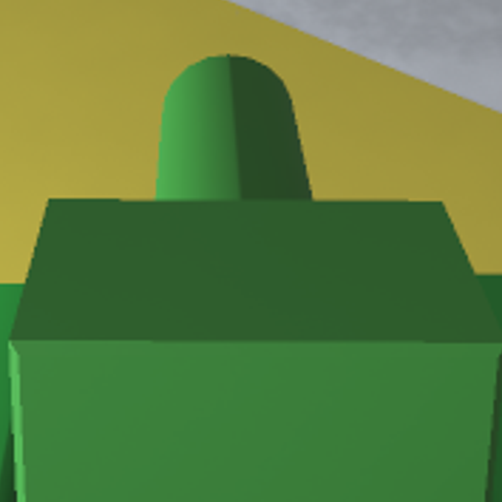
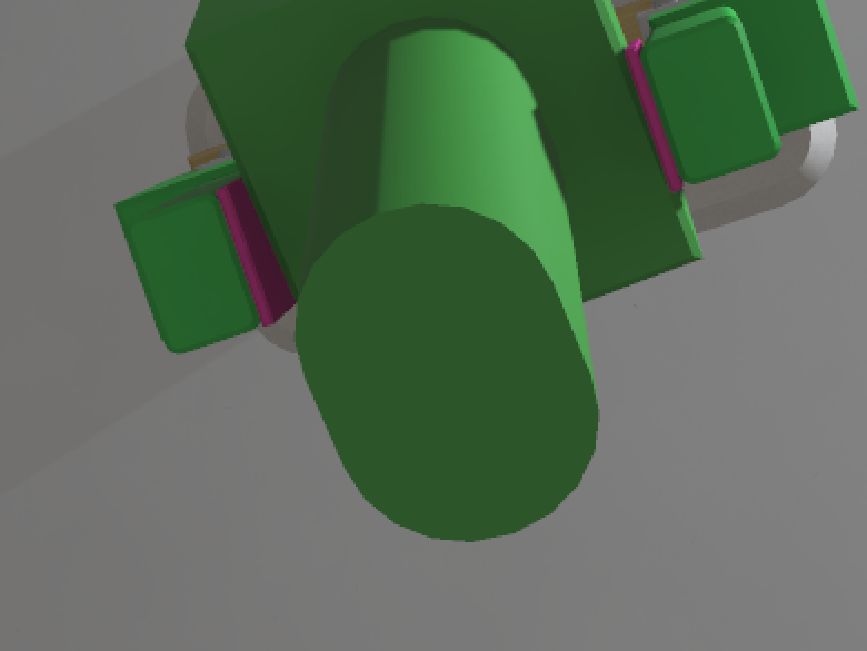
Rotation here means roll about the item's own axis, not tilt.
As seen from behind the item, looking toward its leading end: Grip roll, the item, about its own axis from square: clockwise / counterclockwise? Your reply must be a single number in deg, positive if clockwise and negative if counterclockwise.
2

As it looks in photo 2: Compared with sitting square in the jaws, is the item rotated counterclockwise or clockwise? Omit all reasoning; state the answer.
counterclockwise

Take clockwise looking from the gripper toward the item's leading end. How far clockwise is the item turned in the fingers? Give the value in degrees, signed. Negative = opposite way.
2

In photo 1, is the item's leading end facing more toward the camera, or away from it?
away
